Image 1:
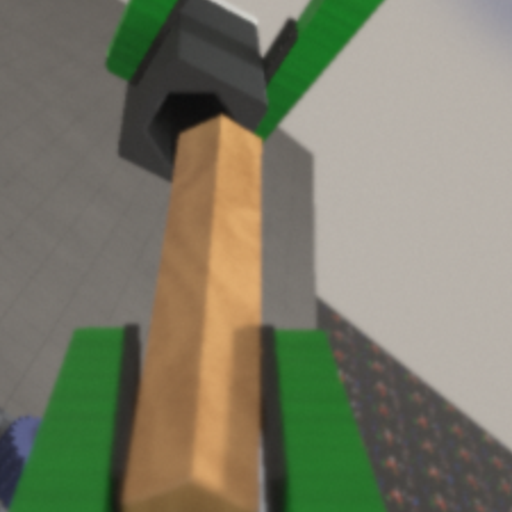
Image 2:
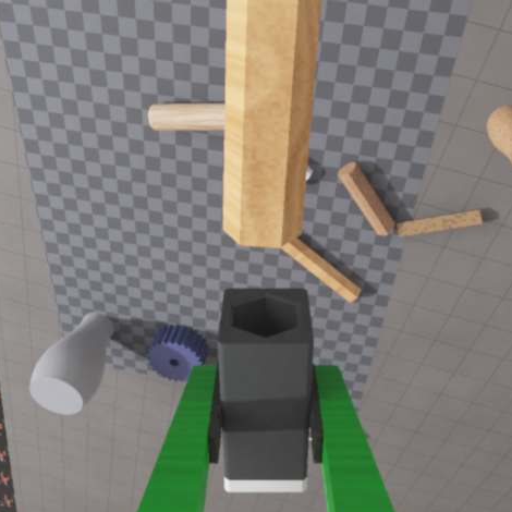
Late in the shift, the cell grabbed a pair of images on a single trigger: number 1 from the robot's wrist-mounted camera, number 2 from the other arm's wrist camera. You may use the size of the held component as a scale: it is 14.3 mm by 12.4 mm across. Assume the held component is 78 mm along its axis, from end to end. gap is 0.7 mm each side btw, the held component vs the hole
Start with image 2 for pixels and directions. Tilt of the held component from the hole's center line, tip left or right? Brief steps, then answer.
Tip at (262, 233)
30 mm back along its center line: (271, 59)
If it were straight, that would be at (261, 59)
The difference has a component of 9.6 px right
At about 6.36 px/mm, that's 9.6 / 6.36 = 1.5 mm
Its rear end leans asin(1.5 / 30) = 3° that way, so its tip points left
Answer: left

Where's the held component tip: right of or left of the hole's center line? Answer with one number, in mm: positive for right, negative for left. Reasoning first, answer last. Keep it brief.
Tip at (262, 233), hole at (265, 313)
Gap along the axis ≈ 22.5 mm
Pushed straight in, it lands at (262, 334)
Its miss has a component of 3.3 px left
Scale that way ≈ 4.81 px/mm
Offset = 3.3 / 4.81 = 0.7 mm
Answer: -0.7

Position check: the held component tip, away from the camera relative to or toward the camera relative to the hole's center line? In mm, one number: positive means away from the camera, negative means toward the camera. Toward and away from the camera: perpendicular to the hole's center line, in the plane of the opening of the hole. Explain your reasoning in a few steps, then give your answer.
Image 2: tip at (262, 233), hole at (265, 313)
Image 1: tip at (219, 156), hole at (192, 130)
Let g be the gap along the axis, d the offset away from image 2's camera, and s the offset to the right in image 2
s ≈ -0.7 mm
In image 2 it looks 14.6 mm out along the axis: 0.84 g + 0.55 d = 14.6
In image 1 it looks 4.0 mm out along the axis: 0.44 g + 0.79 d - 0.43 s = 4.0
Solving: g = 22.5 mm, d = -7.9 mm
Answer: -7.9
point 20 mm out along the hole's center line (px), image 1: (191, 186)
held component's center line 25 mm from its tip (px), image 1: (212, 240)
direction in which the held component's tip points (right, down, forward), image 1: [0.05, -0.43, 0.90]
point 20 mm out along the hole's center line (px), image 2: (265, 228)
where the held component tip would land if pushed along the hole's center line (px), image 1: (217, 96)
